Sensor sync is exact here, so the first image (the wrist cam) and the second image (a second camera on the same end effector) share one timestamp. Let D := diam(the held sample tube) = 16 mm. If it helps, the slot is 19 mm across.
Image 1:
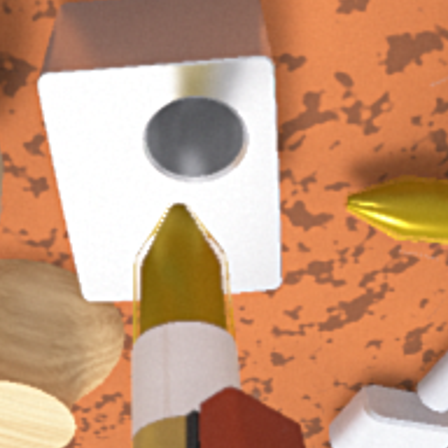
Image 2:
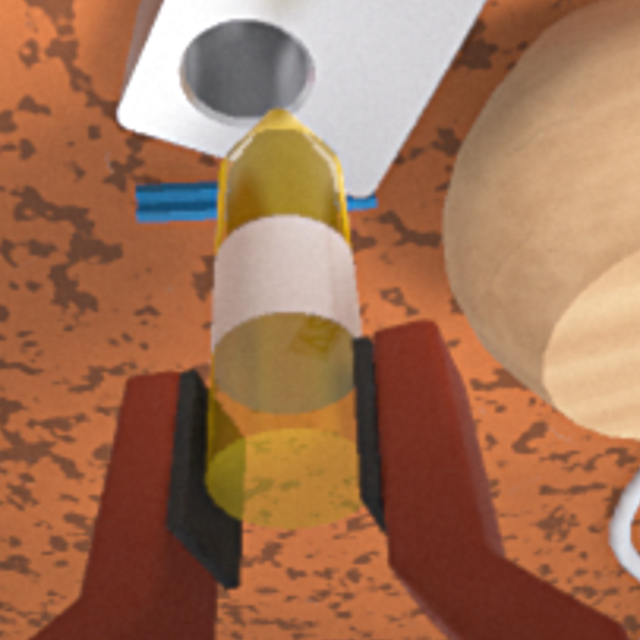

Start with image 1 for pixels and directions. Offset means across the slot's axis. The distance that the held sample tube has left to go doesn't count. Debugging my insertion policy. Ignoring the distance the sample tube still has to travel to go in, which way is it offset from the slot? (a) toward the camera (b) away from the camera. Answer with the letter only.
b
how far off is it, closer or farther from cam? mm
farther, 4.4 mm
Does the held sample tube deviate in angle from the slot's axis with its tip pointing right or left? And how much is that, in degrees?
1 degree left
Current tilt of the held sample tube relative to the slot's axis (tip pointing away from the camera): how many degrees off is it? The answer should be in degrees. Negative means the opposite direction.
-6
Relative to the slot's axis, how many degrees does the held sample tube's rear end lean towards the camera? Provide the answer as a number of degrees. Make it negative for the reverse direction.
-6
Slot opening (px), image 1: [195, 141]
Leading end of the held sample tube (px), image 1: [178, 205]
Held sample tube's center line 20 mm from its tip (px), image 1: [181, 289]
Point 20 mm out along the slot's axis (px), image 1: [197, 207]
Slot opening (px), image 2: [245, 75]
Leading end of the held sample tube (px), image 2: [278, 119]
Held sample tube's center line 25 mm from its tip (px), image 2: [282, 228]
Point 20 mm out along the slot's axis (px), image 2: [241, 159]
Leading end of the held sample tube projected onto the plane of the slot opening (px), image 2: [279, 62]
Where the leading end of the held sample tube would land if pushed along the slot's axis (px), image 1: [177, 160]
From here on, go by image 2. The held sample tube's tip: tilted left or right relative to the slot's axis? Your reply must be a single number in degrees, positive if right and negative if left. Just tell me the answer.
-1
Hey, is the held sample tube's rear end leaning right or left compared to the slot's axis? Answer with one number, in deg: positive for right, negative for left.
1
